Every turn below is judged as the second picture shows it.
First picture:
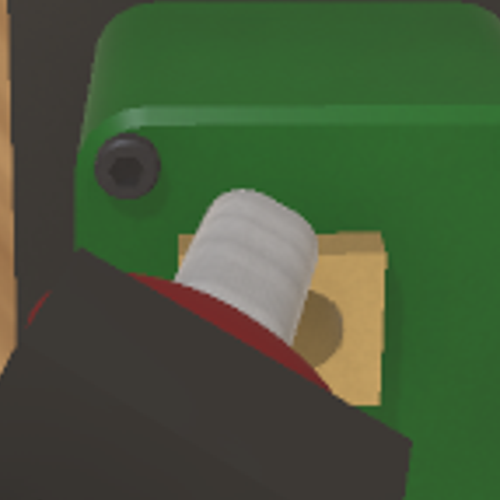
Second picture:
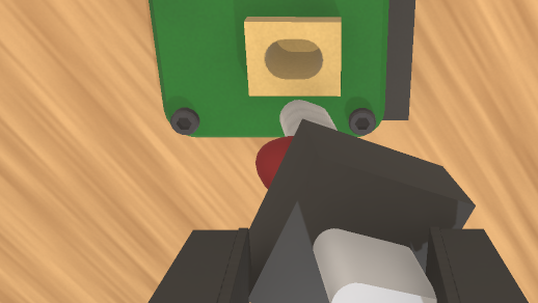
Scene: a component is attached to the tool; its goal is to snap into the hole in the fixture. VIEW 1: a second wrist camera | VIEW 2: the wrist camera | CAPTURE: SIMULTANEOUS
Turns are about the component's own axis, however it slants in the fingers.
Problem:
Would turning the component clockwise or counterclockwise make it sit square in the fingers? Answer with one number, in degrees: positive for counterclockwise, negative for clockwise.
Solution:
26
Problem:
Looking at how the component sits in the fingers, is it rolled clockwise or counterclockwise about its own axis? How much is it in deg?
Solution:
26° clockwise
